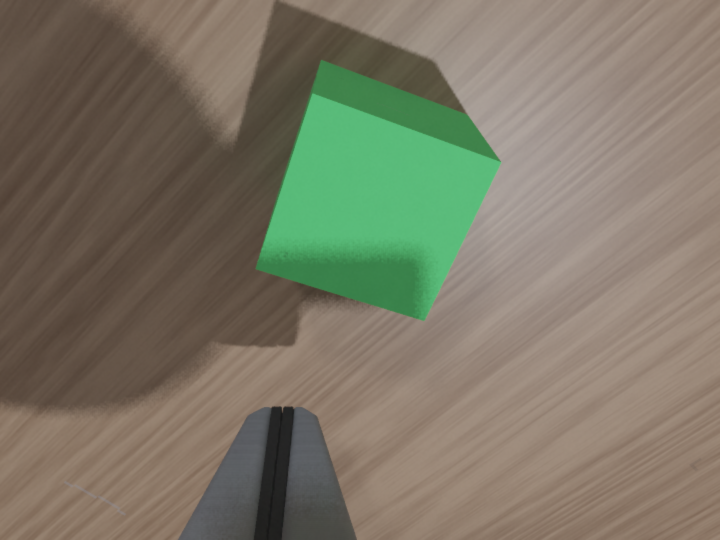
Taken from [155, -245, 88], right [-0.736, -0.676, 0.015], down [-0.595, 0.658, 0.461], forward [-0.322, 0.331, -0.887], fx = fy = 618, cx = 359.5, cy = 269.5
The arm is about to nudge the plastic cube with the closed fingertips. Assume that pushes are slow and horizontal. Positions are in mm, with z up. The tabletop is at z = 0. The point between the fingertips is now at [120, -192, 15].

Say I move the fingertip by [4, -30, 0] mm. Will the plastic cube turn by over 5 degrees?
Yes
